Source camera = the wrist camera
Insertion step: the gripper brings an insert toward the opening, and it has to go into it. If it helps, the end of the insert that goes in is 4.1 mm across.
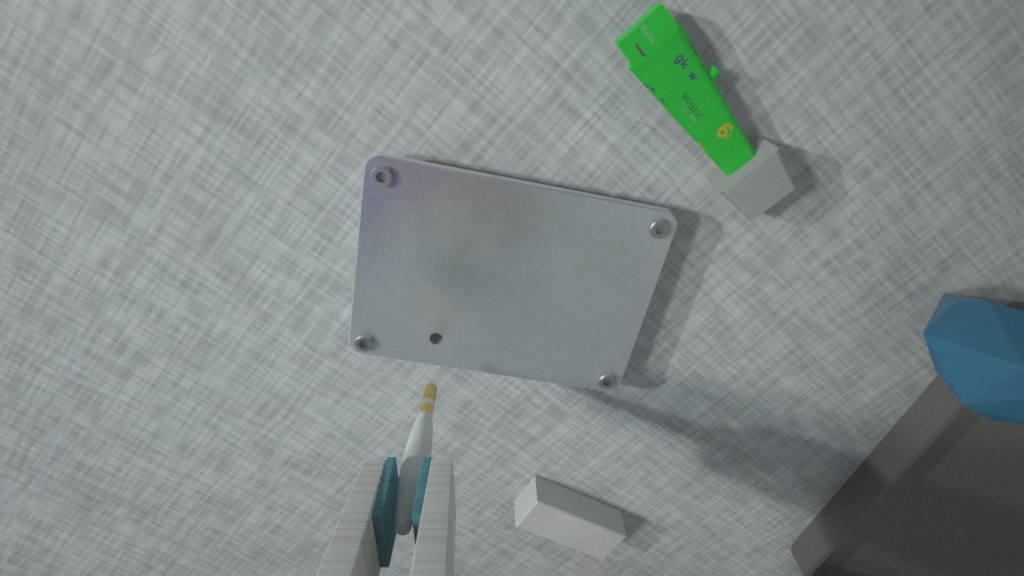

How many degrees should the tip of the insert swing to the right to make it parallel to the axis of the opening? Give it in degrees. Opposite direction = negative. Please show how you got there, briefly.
Tip at (431, 387)
50 mm back along its center line: (405, 517)
If it were straight, that would be at (409, 517)
The difference has a component of 4.8 px to the left
At about 4.24 px/mm, that's 4.8 / 4.24 = 1.1 mm
Its rear end leans asin(1.1 / 50) = 1° that way, so its tip points to the right
So: -1

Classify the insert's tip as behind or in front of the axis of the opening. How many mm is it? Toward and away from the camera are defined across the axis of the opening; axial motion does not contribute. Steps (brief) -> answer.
Tip at (431, 387), opening at (436, 338)
Gap along the axis ≈ 18.1 mm
Pushed straight in, it lands at (436, 355)
Its miss has a component of 16.3 px away from the viewer
Scale that way ≈ 2.47 px/mm
Offset = 16.3 / 2.47 = 6.6 mm
So: 6.6 mm behind
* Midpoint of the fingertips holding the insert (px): (412, 481)
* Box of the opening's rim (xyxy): [429, 333, 442, 344]
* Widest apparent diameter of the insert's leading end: 13 px
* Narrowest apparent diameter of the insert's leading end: 10 px
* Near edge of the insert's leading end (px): (431, 382)
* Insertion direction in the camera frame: [-0.02, -0.46, 0.89]
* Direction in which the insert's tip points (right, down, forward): [0.00, -0.46, 0.89]
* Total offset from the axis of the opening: 6.7 mm
